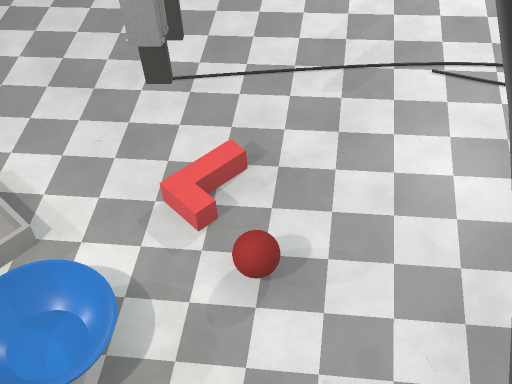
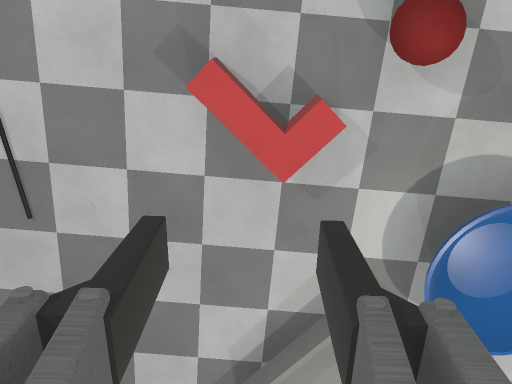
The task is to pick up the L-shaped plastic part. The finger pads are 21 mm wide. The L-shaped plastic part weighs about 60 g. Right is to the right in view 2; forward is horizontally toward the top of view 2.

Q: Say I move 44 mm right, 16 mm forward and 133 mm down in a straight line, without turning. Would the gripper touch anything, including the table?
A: Yes
